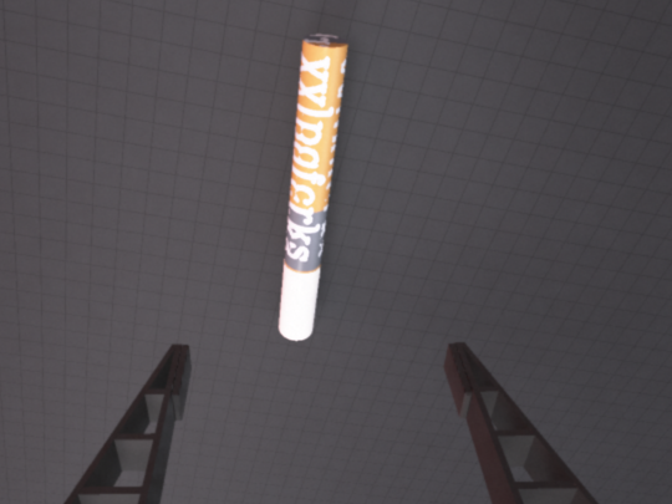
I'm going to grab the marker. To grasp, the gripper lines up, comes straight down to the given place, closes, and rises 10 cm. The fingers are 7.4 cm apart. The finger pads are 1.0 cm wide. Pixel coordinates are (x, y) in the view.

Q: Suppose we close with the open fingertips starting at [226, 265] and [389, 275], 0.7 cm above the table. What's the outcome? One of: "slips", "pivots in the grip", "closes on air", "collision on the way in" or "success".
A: success
